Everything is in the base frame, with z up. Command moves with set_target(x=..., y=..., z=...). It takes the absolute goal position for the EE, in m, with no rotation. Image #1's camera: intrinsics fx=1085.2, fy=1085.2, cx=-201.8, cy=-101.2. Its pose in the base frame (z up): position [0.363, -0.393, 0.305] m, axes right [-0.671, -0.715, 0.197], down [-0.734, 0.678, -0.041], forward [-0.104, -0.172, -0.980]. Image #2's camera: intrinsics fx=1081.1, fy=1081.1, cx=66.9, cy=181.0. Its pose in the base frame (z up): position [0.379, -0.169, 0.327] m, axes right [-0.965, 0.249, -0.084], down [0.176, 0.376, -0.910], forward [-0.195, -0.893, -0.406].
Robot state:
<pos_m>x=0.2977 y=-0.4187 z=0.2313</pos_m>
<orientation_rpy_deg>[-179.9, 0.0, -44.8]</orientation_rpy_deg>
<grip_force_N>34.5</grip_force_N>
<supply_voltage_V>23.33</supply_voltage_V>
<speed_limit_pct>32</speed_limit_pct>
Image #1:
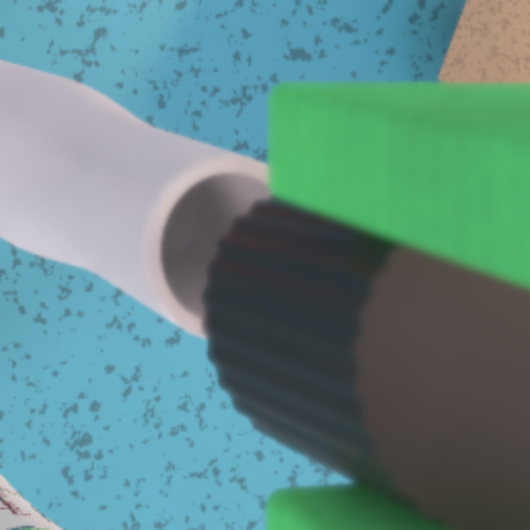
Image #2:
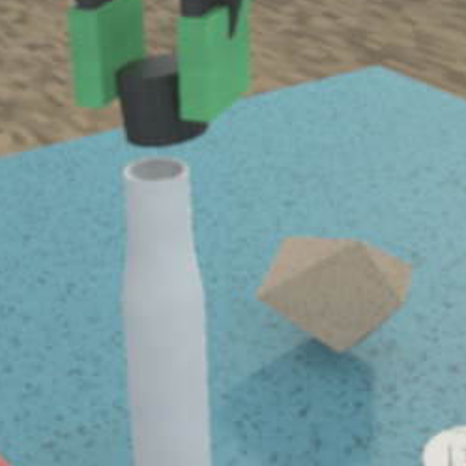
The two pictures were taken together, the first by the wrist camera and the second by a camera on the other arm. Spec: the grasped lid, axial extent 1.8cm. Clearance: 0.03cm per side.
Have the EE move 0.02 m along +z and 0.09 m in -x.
set_target(x=0.2077, y=-0.4187, z=0.2513)

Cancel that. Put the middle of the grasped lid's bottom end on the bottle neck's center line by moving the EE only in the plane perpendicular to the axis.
set_target(x=0.3010, y=-0.4195, z=0.2313)
